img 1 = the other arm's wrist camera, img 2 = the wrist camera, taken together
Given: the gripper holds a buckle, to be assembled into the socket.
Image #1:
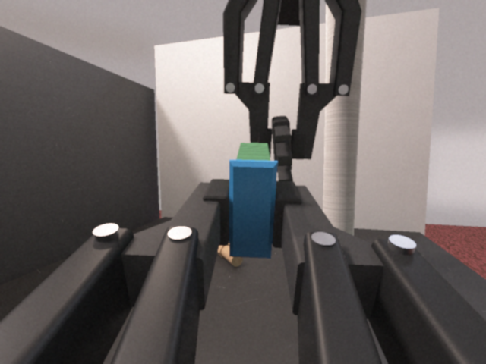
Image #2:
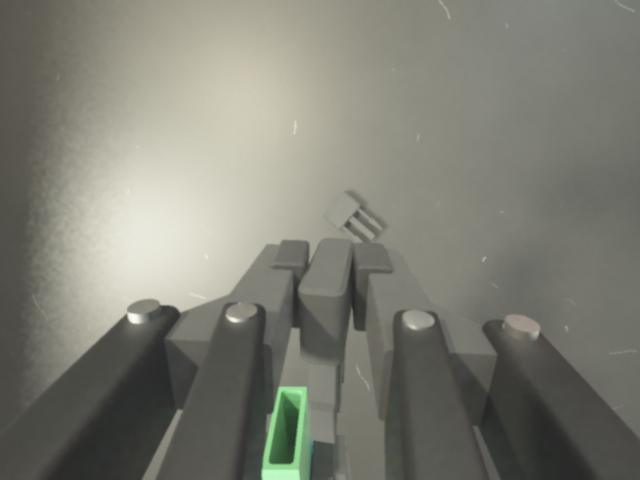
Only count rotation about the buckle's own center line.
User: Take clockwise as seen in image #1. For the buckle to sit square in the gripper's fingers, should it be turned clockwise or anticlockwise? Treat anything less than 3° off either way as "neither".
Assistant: Clockwise

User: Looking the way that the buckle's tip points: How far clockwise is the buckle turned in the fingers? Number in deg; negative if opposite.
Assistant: 7
